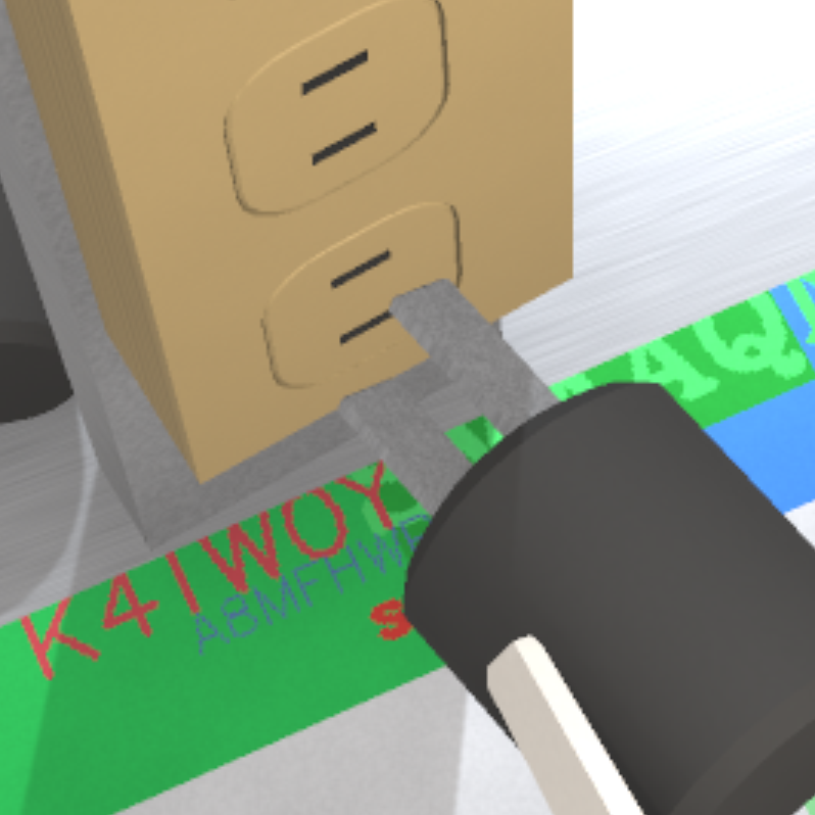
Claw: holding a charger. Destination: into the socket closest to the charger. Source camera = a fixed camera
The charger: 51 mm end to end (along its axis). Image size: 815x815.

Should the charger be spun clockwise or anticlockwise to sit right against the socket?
anticlockwise
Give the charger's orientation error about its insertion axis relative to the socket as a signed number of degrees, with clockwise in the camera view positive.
30°
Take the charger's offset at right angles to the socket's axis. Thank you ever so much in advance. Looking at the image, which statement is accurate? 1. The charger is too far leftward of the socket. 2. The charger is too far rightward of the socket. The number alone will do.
1
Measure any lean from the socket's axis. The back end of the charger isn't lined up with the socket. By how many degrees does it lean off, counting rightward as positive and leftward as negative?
+8°
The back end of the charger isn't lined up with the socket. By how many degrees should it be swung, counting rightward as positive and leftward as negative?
-8°
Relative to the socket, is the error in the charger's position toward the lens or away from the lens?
Toward the lens
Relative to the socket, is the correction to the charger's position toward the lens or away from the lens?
Away from the lens
